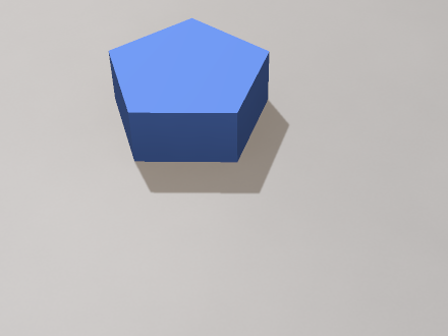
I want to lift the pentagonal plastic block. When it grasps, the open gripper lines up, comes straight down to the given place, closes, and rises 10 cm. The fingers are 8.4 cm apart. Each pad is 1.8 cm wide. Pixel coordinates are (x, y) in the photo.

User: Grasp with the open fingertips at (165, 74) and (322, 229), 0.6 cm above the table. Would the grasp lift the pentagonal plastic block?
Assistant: No
